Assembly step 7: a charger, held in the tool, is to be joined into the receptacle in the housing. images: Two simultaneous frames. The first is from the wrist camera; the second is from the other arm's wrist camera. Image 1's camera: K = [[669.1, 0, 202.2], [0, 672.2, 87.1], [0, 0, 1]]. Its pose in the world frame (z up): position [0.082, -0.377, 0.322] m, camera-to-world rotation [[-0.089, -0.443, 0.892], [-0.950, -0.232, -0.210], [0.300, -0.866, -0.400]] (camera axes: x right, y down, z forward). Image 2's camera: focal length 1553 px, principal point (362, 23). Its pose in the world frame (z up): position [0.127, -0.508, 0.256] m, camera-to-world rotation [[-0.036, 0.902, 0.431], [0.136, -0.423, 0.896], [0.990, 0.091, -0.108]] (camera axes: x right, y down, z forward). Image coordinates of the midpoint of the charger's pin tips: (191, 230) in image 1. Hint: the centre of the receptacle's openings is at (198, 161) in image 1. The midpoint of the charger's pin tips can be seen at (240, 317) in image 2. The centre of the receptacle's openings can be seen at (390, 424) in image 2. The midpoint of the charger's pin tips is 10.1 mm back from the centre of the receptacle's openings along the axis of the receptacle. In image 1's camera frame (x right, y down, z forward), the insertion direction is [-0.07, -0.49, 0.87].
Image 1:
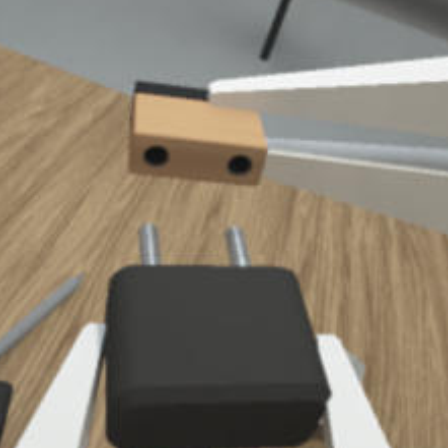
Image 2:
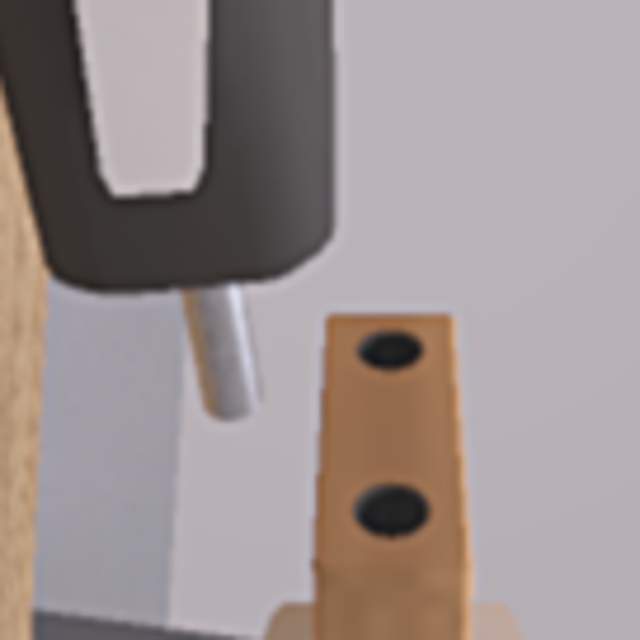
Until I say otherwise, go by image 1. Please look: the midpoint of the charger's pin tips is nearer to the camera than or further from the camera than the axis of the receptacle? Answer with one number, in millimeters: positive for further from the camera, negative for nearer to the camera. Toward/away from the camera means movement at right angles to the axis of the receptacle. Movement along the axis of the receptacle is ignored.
11
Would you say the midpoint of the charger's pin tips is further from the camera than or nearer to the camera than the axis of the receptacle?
further
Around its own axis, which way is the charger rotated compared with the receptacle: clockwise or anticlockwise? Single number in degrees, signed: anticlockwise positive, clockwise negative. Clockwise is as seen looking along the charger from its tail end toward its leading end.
2
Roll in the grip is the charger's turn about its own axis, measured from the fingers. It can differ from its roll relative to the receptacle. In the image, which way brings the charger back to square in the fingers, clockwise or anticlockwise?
anticlockwise
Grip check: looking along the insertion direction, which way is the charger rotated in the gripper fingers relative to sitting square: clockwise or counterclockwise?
Clockwise
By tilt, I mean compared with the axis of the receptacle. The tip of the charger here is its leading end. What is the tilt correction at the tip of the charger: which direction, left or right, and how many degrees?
Right, 3°
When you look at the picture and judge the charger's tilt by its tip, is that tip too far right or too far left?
The tip is too far left.
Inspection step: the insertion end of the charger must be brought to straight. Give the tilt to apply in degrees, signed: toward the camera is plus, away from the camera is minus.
-6°
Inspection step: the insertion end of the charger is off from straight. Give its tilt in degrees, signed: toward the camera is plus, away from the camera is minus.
6°
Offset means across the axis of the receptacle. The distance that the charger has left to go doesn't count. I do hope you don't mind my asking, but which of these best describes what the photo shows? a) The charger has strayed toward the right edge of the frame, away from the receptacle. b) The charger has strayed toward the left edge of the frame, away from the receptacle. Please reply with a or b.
b
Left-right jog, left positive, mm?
-3 mm
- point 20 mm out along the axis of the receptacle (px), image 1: (205, 220)
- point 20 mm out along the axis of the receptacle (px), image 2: (389, 205)
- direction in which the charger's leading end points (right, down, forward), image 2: [0.10, 0.87, 0.49]
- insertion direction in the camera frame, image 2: [0.01, 0.91, 0.43]
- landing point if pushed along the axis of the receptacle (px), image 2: (246, 423)
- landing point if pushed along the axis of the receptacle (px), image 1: (188, 201)
